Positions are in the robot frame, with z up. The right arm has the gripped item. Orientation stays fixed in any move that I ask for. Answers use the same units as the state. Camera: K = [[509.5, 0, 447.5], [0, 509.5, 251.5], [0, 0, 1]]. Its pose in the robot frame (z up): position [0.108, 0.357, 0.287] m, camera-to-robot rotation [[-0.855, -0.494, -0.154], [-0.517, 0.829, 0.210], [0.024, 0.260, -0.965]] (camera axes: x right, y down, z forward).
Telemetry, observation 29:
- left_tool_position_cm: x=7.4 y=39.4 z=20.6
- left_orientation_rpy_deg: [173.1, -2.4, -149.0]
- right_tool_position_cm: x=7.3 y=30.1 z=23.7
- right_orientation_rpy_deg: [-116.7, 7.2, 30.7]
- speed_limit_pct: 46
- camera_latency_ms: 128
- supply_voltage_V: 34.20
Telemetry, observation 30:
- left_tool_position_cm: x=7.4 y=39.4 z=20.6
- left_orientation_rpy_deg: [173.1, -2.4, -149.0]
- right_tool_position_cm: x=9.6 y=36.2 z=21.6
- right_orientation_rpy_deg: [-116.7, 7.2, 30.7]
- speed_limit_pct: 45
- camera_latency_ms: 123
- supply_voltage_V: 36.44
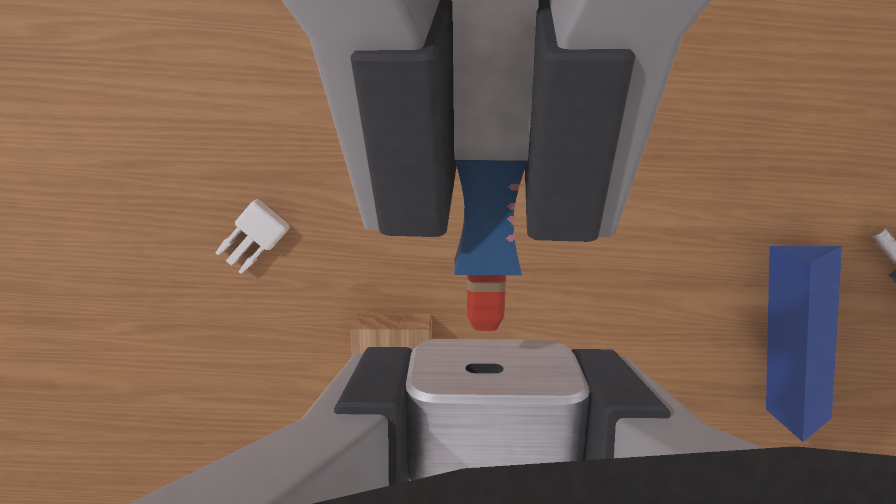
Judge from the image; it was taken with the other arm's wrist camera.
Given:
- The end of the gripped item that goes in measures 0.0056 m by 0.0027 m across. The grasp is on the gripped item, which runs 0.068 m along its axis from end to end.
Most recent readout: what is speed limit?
45%
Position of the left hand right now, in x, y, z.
x=7.4 y=39.4 z=20.6
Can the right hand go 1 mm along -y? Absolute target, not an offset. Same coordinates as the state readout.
x=9.6 y=36.1 z=21.6
